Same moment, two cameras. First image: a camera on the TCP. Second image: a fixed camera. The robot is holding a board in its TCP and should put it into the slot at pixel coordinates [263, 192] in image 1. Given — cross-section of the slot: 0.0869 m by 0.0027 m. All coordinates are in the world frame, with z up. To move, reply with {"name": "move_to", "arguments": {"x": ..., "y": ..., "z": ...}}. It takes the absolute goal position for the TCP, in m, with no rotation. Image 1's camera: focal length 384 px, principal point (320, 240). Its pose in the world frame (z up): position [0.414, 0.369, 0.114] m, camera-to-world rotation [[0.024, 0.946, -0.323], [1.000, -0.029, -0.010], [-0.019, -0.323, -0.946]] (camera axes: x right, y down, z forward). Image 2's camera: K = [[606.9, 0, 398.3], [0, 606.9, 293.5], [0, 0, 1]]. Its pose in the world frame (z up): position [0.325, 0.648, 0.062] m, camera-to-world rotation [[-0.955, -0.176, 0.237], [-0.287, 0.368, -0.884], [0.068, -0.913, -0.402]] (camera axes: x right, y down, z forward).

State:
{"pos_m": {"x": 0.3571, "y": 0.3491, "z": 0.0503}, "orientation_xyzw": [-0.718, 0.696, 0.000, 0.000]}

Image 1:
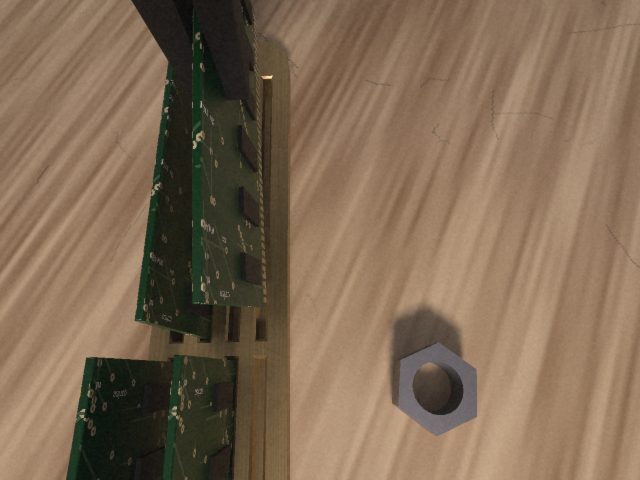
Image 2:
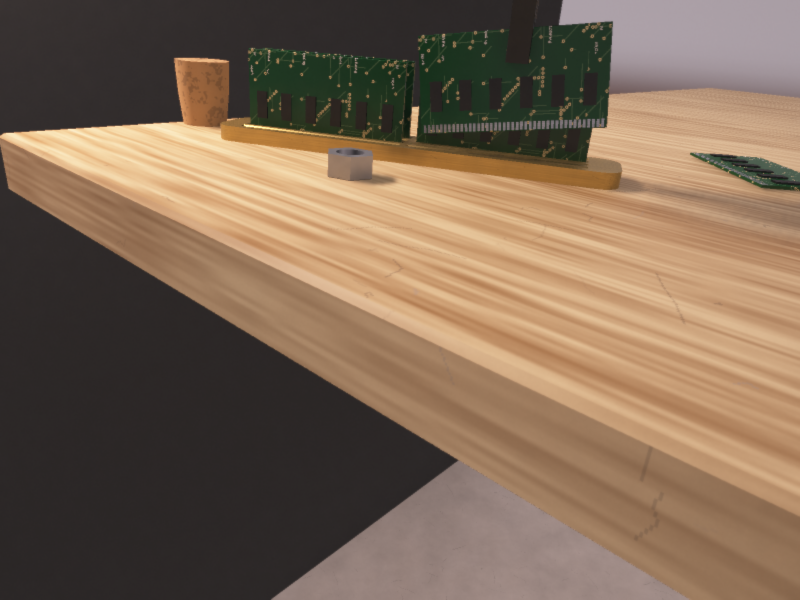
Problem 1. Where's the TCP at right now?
{"x": 0.3571, "y": 0.3491, "z": 0.0503}
